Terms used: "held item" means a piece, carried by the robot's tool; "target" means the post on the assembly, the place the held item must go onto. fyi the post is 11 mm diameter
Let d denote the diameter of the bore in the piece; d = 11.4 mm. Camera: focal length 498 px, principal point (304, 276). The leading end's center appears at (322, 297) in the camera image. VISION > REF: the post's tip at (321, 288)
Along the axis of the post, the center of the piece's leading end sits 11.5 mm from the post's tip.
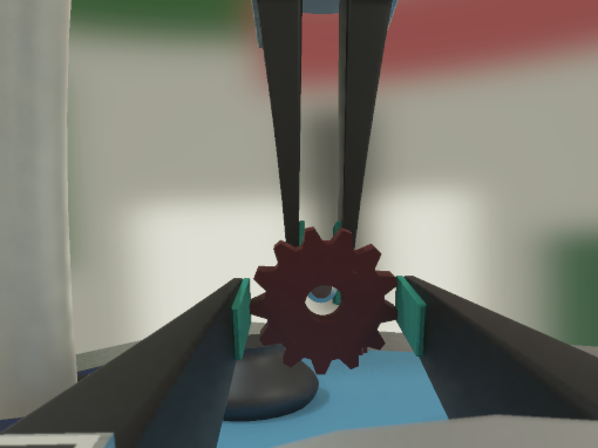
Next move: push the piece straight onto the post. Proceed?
Yes. It's lined up and straight, so guide it straight on.
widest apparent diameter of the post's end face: 21 px
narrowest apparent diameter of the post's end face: 20 px
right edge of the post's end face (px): (331, 288)
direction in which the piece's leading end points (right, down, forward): [-0.03, -0.21, 0.98]
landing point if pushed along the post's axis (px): (320, 288)
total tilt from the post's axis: 0°
